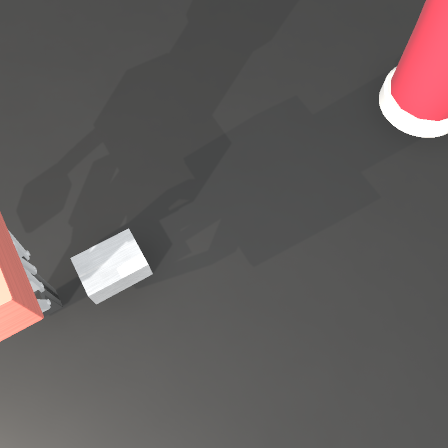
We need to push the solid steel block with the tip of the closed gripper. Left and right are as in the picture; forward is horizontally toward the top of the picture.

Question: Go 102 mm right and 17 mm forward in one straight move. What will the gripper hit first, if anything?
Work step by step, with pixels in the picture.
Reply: Path of the gripper's tip: [48, 303] to [166, 284]
Height above the table: 5 mm to 5 mm
After 28 mm, a finger hits the solid steel block at [92, 295].
Answer: The solid steel block
